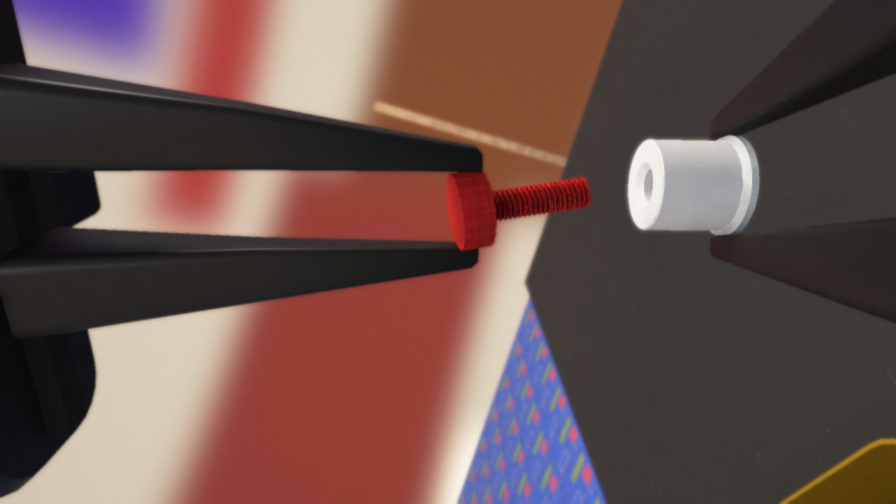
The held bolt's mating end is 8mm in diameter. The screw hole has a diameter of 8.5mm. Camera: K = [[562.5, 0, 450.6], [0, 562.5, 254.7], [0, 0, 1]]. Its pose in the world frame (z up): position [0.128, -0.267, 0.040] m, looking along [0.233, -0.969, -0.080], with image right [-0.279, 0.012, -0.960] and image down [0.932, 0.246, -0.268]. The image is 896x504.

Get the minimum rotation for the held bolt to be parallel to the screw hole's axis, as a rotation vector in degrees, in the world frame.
[9, -8, -2]
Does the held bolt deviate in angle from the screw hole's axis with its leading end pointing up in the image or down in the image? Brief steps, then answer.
Leading end at (584, 192)
30 mm back along its center line: (471, 209)
If it were straight, that would be at (467, 190)
The difference has a component of 19.0 px down in the image
At about 4.03 px/mm, that's 19.0 / 4.03 = 4.7 mm
Its rear end leans asin(4.7 / 30) = 9° that way, so its leading end points up in the image
Answer: up
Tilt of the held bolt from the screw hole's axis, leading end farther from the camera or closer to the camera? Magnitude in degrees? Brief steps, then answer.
If it were straight, the held bolt would be seen about 74° from end-on
It's seen about 66° from end-on
Its rear end leans 74 - 66 = 8° closer to the camera, so its leading end points farther from the camera
Answer: 8 degrees farther
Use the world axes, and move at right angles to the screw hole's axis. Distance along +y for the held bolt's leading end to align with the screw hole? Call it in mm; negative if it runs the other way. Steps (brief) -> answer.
Move down in the image ≈ -2.0 mm, along [0.96, 0.13, -0.26]
Move farther from the camera ≈ 1.1 mm, along [0.13, -0.99, 0.00]
y: -2.0 × 0.13 + 1.1 × -0.99 = -1.3 mm
Answer: -1.3
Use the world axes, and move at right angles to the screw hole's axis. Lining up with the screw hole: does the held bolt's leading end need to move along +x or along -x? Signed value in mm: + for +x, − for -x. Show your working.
Move down in the image ≈ -2.0 mm, along [0.96, 0.13, -0.26]
Move farther from the camera ≈ 1.1 mm, along [0.13, -0.99, 0.00]
x: -2.0 × 0.96 + 1.1 × 0.13 = -1.8 mm
Answer: -1.8
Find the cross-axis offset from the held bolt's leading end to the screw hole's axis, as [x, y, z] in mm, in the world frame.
[-1.8, -1.4, 0.5]
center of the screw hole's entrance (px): (644, 185)
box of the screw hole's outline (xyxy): [637, 168, 650, 201]
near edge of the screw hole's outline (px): (650, 185)
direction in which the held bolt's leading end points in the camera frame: [0.97, -0.17, 0.17]
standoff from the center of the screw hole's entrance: 15.7 mm
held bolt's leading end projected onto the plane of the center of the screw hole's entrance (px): (645, 193)
